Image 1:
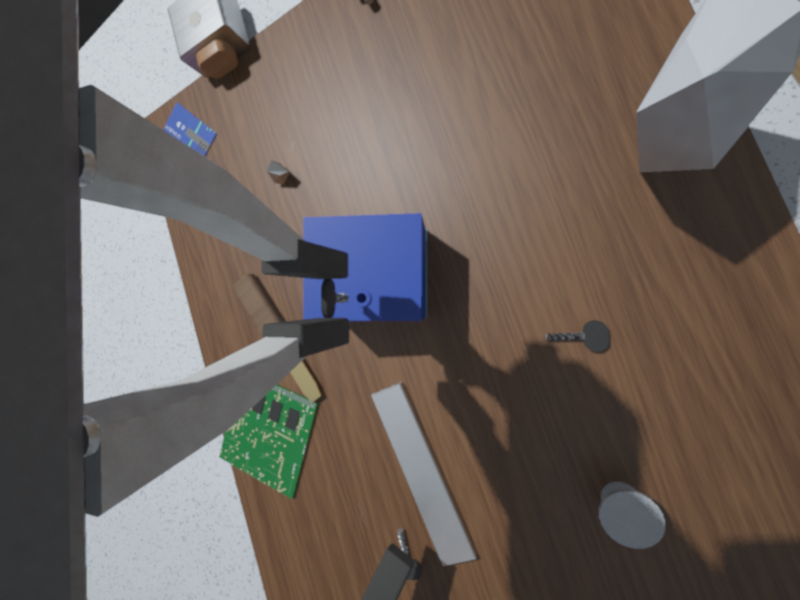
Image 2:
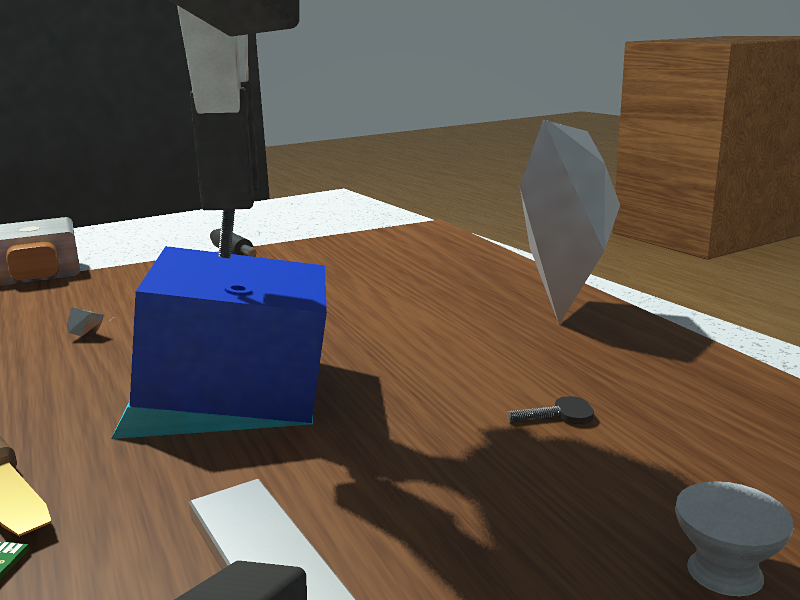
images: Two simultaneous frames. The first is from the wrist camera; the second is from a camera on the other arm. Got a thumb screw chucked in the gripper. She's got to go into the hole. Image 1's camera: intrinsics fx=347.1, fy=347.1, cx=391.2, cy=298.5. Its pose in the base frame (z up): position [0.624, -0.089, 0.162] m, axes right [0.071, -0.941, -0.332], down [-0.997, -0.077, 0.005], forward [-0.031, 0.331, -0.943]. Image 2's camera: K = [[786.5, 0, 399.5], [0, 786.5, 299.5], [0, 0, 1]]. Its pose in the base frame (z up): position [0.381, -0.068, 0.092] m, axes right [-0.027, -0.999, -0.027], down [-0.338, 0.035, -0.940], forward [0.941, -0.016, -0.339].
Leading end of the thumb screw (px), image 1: (345, 298)
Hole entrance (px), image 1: (361, 298)
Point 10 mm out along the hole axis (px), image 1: (356, 298)
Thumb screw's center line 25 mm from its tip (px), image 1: (326, 298)
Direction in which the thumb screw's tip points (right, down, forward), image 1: [0.15, -0.01, 0.99]
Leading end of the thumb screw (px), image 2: (224, 256)
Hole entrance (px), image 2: (238, 288)
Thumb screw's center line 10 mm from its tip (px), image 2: (227, 226)
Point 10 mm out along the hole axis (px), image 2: (241, 258)
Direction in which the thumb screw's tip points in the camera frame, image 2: [-0.16, 0.94, 0.32]
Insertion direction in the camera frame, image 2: [-0.16, 0.94, 0.32]
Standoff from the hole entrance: 9.7 mm
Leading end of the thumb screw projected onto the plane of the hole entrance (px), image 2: (221, 286)
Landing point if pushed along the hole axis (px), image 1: (350, 298)
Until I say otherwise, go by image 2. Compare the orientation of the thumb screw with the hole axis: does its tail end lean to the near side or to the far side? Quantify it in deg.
0 deg
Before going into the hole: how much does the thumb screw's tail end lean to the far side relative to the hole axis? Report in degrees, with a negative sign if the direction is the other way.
0
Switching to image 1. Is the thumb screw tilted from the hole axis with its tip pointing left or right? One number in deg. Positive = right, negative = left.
0
